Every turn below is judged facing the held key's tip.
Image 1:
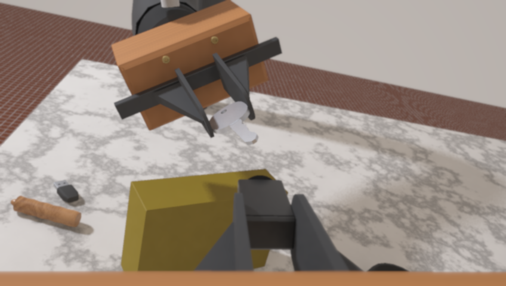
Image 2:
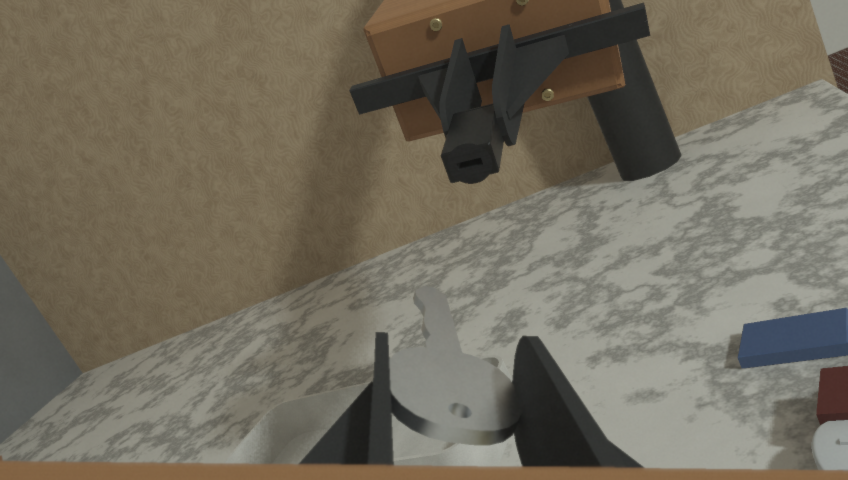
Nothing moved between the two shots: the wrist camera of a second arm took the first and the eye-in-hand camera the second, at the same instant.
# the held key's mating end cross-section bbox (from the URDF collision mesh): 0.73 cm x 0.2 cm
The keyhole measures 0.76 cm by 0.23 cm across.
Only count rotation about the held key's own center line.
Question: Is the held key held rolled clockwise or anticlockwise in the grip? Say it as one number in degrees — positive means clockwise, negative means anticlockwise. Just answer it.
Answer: -10

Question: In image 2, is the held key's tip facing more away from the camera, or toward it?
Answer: away

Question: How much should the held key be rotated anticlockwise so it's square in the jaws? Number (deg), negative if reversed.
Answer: -10
